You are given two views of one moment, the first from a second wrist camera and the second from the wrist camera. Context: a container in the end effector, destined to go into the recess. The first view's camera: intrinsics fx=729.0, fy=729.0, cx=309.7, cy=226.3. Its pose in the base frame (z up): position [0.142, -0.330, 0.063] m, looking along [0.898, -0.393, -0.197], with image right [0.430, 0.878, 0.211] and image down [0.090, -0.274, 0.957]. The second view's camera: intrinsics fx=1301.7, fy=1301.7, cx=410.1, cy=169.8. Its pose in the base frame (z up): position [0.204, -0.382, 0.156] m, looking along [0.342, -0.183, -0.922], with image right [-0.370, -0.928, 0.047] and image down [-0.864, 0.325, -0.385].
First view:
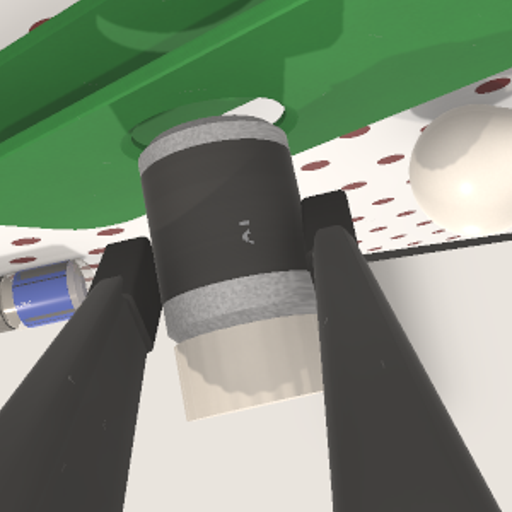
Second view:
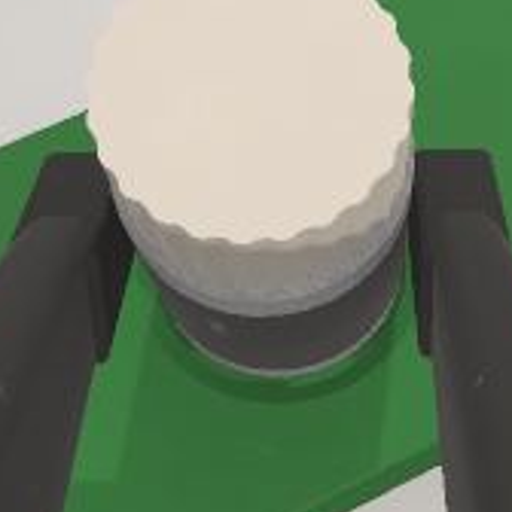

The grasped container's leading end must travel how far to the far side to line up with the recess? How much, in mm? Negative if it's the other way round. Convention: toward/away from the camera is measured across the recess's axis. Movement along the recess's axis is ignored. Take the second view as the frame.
0.4

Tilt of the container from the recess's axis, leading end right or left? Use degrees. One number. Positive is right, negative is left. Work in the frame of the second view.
1

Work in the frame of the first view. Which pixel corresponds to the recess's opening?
[211, 134]

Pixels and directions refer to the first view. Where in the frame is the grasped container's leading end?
[211, 142]

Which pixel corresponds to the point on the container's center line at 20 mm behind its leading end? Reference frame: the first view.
[233, 250]

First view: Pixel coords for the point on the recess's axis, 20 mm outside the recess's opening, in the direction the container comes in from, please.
[232, 242]

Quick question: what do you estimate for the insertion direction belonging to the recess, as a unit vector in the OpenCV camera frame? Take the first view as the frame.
[-0.21, -0.96, 0.20]

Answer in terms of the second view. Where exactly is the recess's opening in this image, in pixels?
[281, 261]

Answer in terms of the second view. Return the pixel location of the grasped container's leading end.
[281, 261]

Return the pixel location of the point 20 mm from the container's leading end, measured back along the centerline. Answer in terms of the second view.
[271, 200]

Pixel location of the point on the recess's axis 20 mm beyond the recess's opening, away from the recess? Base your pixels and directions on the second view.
[272, 195]

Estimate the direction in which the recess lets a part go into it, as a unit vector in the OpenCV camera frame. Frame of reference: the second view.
[-0.05, 0.38, 0.92]

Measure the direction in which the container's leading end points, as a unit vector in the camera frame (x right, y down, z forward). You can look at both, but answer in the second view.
[-0.04, 0.35, 0.94]

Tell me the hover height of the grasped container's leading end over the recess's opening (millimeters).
1.5

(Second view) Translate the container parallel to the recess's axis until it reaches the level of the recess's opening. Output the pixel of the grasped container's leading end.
[282, 265]

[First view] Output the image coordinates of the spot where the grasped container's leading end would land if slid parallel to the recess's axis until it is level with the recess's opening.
[210, 134]

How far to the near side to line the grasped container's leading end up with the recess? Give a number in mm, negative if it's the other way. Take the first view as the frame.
-0.4
